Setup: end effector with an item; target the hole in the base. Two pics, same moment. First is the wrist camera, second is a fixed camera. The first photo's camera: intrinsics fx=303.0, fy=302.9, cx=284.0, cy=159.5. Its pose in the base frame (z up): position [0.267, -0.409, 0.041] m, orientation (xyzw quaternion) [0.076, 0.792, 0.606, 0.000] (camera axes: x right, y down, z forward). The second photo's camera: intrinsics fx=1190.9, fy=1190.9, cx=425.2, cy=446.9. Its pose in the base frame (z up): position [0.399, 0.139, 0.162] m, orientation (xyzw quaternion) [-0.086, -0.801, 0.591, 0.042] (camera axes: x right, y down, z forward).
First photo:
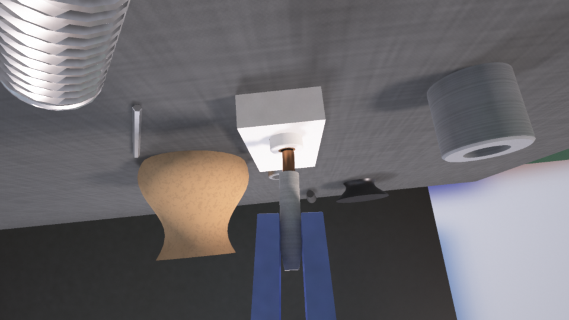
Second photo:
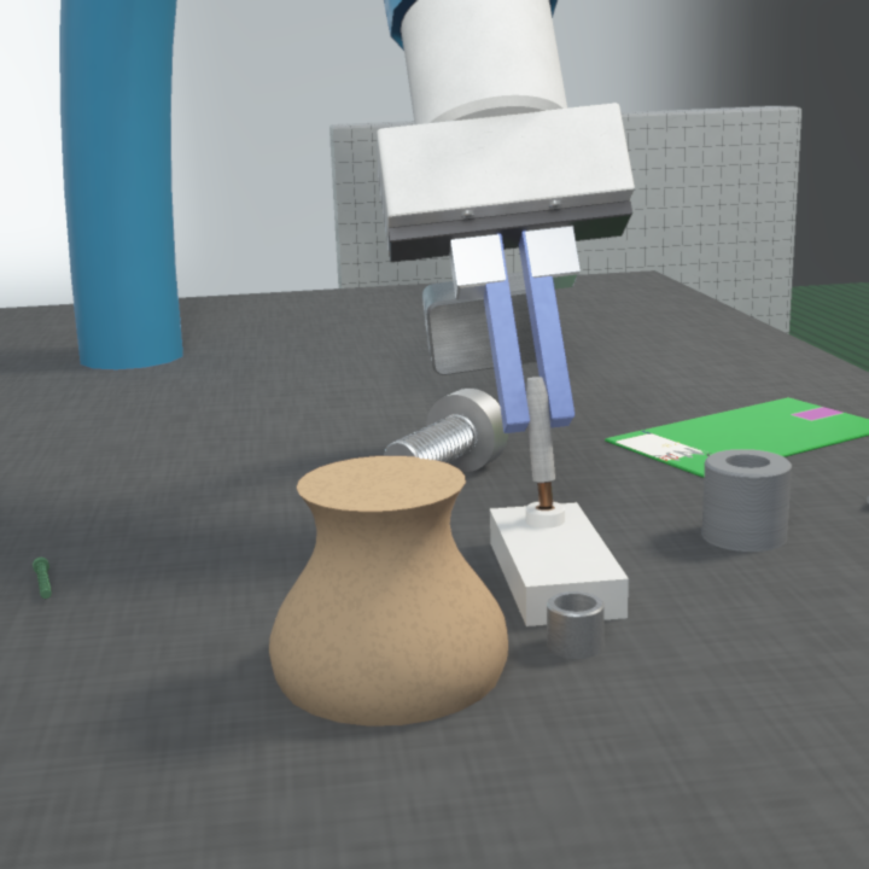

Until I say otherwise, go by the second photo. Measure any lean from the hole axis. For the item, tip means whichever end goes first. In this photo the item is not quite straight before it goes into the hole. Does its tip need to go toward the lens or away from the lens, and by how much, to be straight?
Away from the lens, 5°
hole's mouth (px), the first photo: (286, 150)
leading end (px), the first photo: (288, 150)
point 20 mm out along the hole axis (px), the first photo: (291, 194)
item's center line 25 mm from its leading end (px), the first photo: (289, 205)
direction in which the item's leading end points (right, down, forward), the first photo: [-0.02, -0.93, 0.36]
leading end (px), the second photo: (546, 506)
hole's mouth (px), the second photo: (545, 507)
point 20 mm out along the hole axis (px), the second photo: (544, 458)
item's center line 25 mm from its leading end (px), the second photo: (540, 443)
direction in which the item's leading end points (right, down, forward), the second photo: [0.11, 0.97, 0.20]
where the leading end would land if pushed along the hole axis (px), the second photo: (546, 507)
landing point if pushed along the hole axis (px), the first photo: (288, 150)
